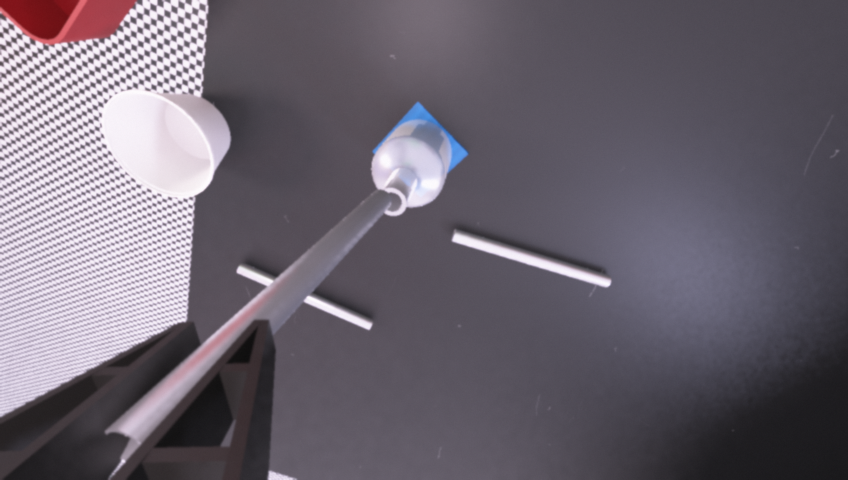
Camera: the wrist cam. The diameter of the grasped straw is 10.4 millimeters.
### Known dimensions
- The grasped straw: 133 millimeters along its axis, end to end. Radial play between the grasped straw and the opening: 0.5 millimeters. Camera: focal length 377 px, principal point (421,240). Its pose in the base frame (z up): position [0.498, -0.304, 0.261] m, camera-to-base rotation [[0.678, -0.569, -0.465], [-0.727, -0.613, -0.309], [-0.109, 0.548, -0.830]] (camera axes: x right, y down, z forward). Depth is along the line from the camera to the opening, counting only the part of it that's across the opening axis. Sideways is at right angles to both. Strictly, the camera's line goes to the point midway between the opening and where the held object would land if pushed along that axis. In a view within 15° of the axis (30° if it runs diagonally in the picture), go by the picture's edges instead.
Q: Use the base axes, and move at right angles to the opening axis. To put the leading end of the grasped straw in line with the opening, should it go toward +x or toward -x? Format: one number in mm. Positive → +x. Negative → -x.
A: -4.6
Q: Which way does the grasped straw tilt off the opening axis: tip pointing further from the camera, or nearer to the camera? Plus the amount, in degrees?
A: 1° further
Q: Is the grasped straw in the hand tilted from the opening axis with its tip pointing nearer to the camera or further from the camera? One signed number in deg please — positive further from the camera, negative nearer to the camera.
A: 1
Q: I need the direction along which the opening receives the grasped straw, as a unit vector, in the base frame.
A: [0.00, -0.08, -1.00]
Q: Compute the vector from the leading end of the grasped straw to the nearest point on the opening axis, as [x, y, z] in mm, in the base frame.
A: [-4.6, -6.3, 0.5]
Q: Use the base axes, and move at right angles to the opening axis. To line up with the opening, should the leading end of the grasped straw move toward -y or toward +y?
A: -y
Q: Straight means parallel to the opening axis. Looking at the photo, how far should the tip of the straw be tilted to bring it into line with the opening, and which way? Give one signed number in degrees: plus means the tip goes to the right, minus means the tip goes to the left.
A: -6°
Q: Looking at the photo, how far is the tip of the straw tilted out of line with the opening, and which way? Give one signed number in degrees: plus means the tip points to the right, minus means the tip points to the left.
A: 6°
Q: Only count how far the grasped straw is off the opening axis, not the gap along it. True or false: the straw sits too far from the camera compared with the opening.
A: False
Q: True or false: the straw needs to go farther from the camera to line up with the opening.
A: True
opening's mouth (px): (391,202)
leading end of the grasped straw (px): (381,199)
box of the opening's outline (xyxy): [381, 192, 402, 211]
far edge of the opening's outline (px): (386,210)
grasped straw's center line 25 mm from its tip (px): (361,218)
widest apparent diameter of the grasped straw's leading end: 22 px
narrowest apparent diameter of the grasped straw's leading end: 19 px
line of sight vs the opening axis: 28°
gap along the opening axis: 14.0 mm
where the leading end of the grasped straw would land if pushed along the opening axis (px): (388,188)
